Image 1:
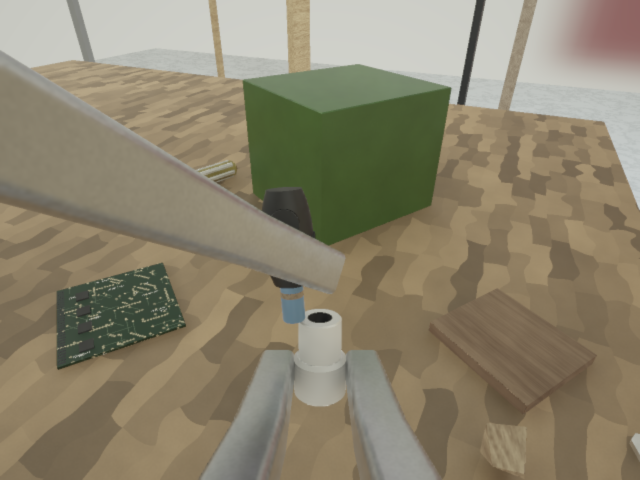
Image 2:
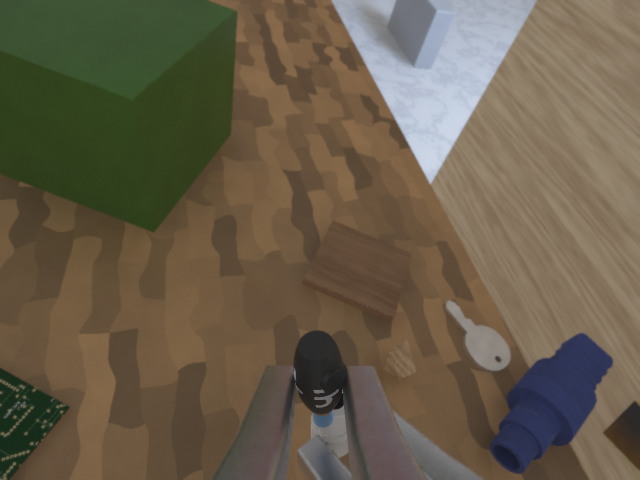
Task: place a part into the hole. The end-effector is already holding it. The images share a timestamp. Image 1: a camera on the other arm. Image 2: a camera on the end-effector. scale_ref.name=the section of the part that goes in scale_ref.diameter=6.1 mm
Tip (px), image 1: (294, 319)
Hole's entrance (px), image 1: (319, 317)
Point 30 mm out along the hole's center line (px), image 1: (319, 211)
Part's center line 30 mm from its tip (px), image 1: (285, 210)
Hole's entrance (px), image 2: (334, 399)
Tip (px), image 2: (323, 418)
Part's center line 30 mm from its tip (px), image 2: (317, 357)
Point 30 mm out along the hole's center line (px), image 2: (337, 337)
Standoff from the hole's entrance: 0.9 mm
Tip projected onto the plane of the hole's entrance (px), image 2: (323, 419)
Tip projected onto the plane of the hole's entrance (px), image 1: (294, 322)

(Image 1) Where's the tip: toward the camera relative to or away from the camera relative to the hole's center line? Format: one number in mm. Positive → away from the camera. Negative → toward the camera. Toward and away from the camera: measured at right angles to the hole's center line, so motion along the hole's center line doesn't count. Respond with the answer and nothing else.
-2.7

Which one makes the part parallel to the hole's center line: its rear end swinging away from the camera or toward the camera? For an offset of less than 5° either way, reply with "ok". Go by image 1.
ok

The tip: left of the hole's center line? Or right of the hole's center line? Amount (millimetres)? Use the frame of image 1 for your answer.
Left, 7.1 mm

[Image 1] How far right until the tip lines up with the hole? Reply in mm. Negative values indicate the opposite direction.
7.1

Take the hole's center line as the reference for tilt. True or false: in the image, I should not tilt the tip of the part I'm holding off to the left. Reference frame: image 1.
False
